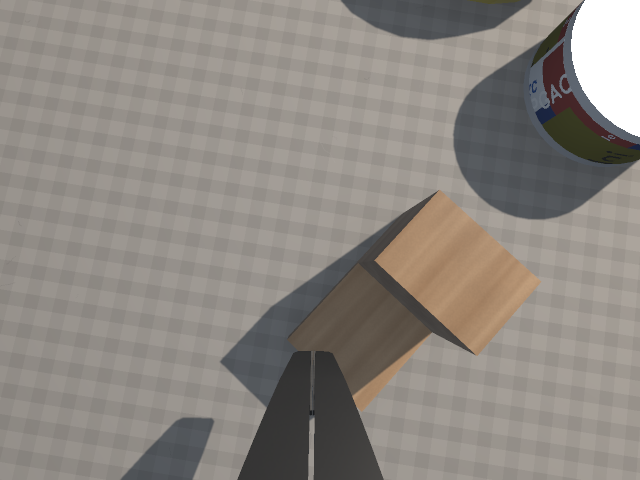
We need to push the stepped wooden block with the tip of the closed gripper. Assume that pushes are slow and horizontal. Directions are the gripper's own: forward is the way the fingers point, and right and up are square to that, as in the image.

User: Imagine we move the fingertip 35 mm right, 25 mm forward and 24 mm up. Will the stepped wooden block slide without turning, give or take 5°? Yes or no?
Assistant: No
